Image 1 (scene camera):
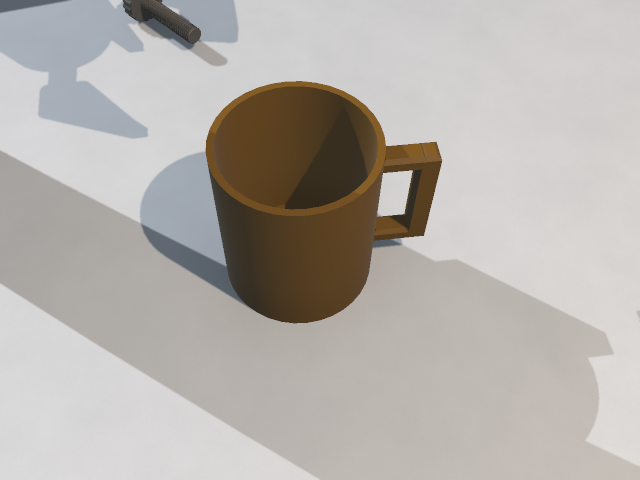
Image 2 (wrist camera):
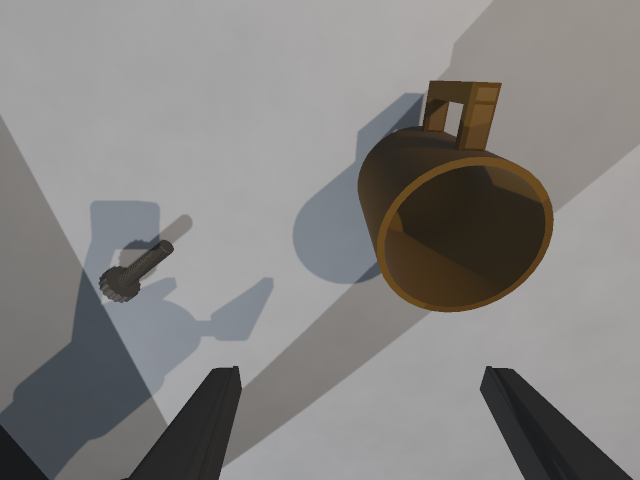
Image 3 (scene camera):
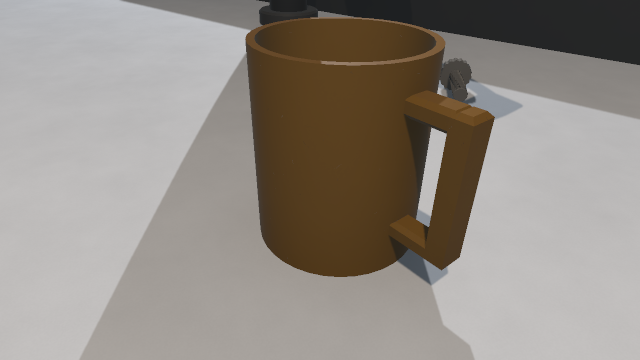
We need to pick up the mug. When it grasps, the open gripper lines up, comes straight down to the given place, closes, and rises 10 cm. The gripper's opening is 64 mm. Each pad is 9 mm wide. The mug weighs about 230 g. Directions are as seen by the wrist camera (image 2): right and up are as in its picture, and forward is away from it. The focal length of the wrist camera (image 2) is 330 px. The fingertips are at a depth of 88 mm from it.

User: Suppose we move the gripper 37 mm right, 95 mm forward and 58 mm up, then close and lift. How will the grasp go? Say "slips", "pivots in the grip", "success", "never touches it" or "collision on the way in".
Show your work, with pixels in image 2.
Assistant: Open fingertips: [348, 201] and [464, 201]
Their height above the table: 59 mm
Way in: clear.
The fingers overlap it by 37 mm from their tips.
Width at the pads: 5 mm
Once gripped, the pads press on it about 5° from head-on.
Weight: about 230 g
Center of mass: [431, 193], 38 mm horizontally from the middle of where it's gripped
The pads can hold that.
Answer: success

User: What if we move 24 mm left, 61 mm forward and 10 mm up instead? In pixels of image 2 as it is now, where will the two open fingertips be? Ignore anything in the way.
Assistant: [220, 298] and [362, 298]

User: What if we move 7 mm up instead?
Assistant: [239, 352] and [481, 352]

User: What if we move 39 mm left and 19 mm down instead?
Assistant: [92, 449] and [333, 449]

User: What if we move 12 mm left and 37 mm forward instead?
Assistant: [231, 336] and [401, 336]

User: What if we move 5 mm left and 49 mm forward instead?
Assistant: [256, 327] and [410, 327]

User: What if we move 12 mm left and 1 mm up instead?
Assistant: [194, 372] and [435, 372]

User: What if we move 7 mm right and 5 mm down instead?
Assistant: [266, 397] and [508, 397]
